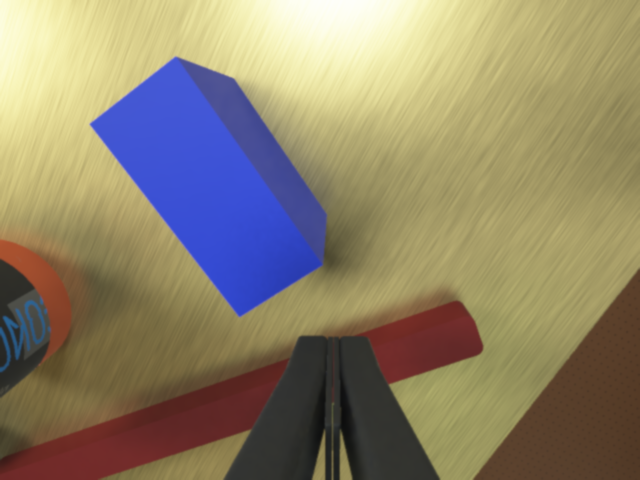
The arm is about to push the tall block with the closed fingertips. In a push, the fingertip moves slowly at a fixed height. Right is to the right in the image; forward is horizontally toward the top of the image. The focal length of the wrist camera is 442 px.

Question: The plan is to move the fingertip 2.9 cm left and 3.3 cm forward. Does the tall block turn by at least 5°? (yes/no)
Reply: yes

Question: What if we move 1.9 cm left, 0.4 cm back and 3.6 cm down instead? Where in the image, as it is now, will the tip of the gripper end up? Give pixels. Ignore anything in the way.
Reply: [287, 323]

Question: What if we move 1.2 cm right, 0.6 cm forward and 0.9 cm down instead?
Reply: [368, 333]

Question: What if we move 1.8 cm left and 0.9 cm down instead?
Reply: [280, 348]
